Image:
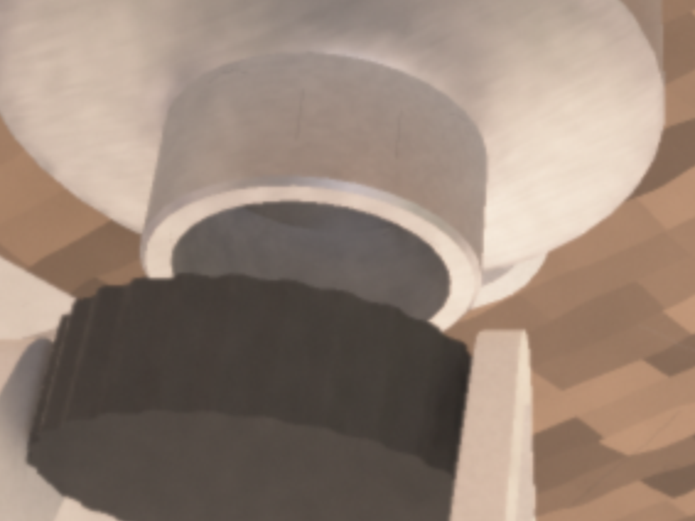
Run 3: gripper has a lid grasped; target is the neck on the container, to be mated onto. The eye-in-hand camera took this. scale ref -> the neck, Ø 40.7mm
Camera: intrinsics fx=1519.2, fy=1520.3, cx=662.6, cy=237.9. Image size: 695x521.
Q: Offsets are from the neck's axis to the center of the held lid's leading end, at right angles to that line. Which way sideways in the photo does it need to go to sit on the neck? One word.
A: right

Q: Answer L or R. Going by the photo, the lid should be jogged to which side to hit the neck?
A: R

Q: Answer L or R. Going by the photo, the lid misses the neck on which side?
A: L

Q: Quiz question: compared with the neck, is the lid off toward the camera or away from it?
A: Toward it

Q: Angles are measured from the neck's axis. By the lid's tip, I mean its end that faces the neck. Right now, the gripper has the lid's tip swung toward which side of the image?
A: Right

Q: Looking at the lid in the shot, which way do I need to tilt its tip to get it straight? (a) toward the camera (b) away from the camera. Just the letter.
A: b

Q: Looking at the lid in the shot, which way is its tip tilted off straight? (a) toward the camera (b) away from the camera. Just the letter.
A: a
